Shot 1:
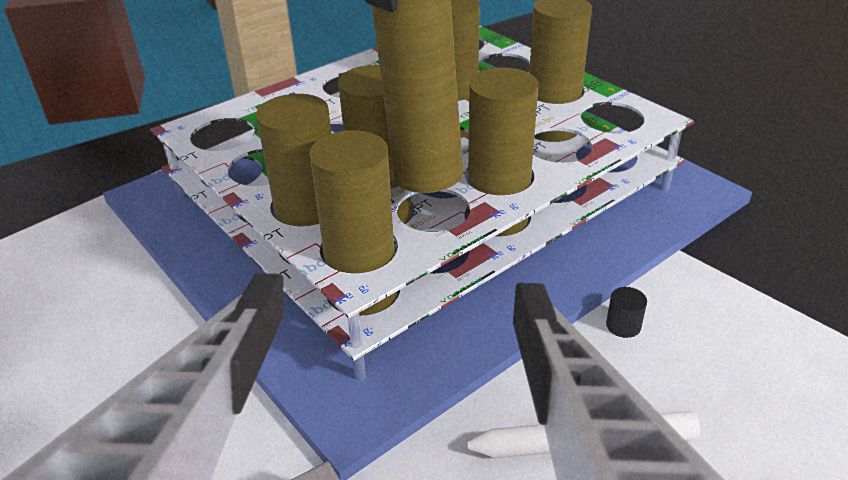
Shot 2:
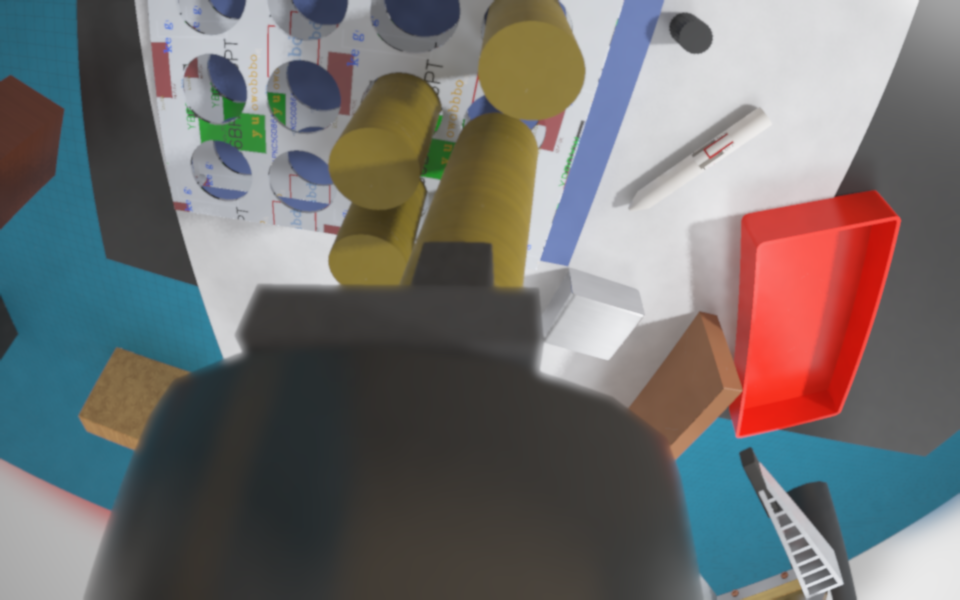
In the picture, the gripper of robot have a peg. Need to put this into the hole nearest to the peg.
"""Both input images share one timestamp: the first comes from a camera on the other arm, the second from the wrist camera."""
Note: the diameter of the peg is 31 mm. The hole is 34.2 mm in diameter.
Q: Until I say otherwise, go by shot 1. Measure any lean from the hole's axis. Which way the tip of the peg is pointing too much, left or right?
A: It points too much to the right.

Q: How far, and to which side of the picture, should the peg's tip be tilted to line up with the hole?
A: 4° to the left

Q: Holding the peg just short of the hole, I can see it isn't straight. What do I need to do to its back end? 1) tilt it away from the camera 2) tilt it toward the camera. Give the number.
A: 2

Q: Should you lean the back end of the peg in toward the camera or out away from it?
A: toward

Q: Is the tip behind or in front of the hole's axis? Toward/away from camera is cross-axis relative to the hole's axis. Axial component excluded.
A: Behind

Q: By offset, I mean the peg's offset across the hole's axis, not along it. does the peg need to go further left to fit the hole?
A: no

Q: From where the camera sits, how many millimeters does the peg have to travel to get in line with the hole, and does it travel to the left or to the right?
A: 2 mm, to the right
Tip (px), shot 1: (428, 174)
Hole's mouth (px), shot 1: (433, 209)
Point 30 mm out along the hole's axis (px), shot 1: (432, 154)
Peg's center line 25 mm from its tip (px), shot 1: (423, 124)
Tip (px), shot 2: (497, 150)
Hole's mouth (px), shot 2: (503, 129)
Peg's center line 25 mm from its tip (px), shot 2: (488, 183)
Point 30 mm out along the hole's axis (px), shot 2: (502, 164)
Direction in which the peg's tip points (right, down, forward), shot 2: [0.14, -0.68, 0.72]
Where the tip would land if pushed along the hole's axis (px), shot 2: (498, 129)
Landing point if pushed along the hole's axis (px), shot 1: (429, 207)
